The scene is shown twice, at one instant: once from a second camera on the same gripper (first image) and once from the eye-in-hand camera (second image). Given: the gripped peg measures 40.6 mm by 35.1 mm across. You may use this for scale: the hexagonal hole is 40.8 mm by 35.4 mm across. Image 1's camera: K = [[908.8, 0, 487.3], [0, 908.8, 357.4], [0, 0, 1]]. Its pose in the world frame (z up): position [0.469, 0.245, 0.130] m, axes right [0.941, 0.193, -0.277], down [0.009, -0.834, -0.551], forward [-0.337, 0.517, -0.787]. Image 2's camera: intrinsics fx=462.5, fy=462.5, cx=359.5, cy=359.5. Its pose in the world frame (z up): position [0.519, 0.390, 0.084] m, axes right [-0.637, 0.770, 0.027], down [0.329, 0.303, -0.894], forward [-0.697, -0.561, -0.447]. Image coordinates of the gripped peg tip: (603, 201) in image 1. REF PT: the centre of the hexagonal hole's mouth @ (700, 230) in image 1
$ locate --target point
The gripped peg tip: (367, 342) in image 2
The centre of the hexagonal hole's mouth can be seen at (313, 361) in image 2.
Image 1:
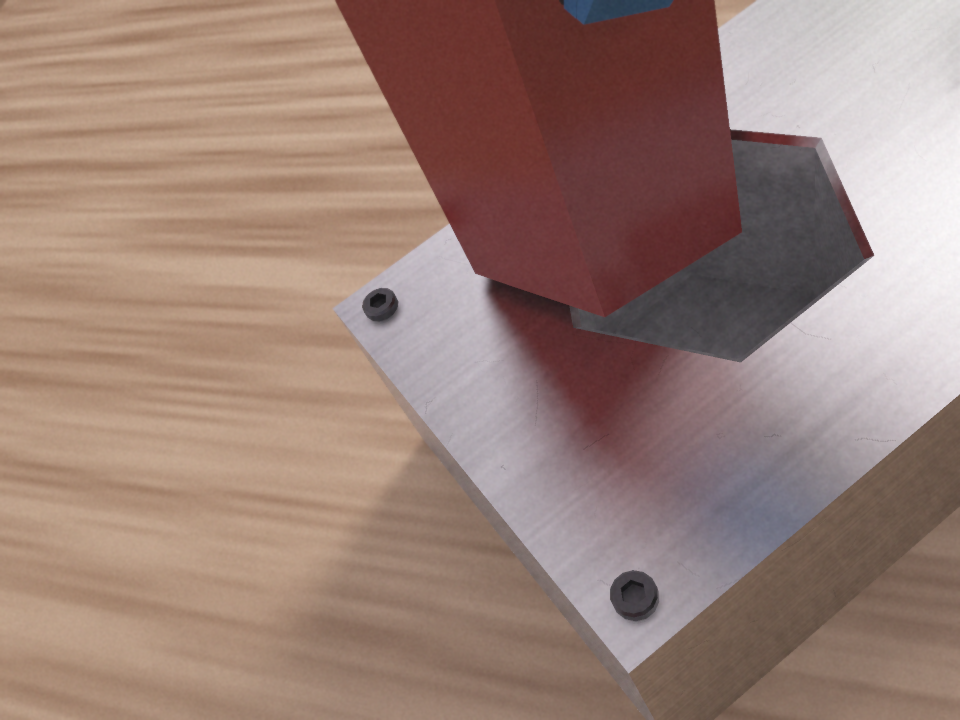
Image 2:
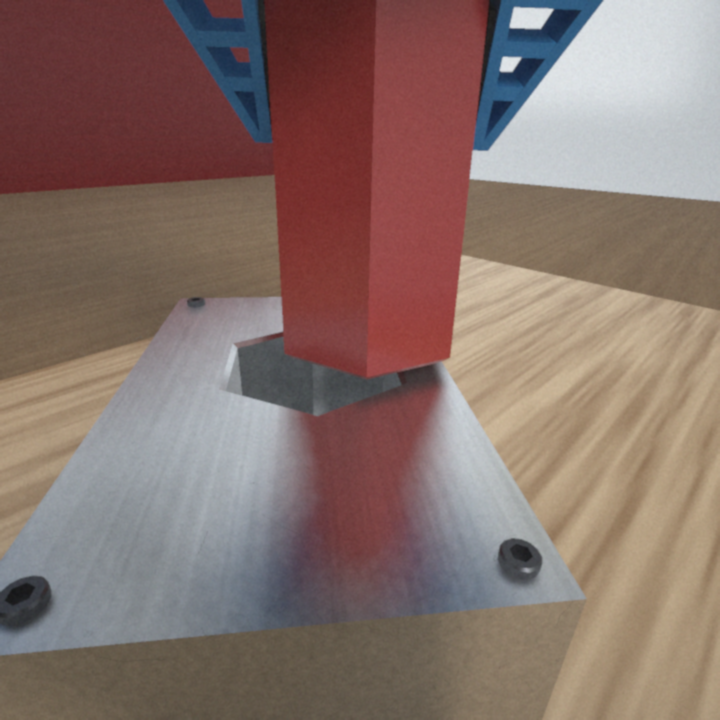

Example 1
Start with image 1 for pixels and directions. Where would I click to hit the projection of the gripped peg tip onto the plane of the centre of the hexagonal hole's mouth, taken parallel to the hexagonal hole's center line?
(605, 209)
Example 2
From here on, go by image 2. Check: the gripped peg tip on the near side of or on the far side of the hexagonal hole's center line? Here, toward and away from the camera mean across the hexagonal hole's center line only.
far side
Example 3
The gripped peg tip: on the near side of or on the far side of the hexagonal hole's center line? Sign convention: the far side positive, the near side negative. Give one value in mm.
+7
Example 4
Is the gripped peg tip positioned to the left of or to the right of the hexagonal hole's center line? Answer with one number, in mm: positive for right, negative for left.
+12
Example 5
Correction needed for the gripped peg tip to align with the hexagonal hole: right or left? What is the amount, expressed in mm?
left, 12 mm
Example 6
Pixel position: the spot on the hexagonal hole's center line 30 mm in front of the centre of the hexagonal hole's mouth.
(311, 221)
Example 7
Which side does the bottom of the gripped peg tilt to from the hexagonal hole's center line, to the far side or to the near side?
near side
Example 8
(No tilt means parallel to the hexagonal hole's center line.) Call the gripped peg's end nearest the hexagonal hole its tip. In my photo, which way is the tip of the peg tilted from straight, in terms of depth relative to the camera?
Toward the camera
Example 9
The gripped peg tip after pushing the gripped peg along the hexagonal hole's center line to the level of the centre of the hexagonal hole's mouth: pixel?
(367, 348)
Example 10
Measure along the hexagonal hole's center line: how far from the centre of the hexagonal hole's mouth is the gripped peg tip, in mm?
2 mm
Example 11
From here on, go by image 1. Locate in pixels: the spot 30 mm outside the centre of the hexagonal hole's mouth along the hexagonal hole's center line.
(674, 41)
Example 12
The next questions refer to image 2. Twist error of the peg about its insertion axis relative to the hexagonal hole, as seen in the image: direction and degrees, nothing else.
clockwise 8.1°
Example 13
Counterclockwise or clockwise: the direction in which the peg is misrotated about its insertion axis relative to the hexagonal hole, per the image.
clockwise
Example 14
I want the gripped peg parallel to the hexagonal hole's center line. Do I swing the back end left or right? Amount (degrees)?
right, 0.5°
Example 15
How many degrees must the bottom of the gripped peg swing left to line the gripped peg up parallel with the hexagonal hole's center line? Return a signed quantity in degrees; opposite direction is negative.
+0.5
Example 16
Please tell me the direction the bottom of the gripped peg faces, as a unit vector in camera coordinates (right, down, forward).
[-0.02, 0.91, 0.42]
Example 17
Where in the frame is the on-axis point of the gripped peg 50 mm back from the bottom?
(373, 95)
